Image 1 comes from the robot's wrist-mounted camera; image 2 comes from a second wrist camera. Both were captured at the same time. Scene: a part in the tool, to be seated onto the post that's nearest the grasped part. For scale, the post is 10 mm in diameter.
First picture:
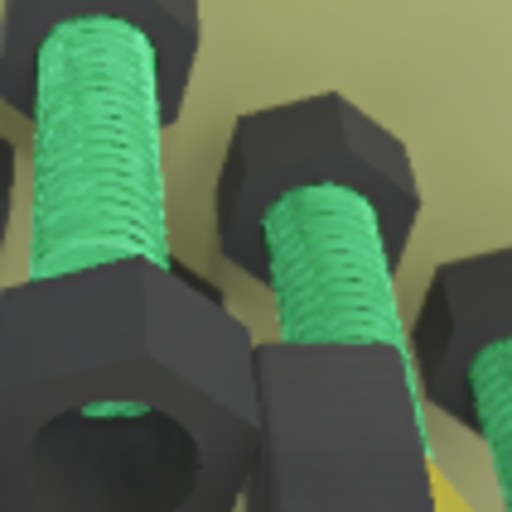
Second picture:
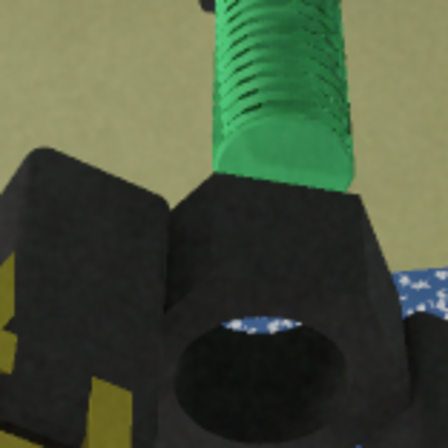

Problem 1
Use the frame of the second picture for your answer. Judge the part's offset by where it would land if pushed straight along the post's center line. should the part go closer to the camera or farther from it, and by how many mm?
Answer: closer to the camera, 1.3 mm
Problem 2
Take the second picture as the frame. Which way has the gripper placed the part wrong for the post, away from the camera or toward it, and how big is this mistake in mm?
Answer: Away from the camera, 1.3 mm.
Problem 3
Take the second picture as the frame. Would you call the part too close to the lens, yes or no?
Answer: No
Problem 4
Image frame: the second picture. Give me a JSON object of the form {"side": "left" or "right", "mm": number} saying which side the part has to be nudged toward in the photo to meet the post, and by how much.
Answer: {"side": "right", "mm": 1.7}
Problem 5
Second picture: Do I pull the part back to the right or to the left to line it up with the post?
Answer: right
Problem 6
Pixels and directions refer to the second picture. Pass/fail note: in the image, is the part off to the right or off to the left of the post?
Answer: Off to the left
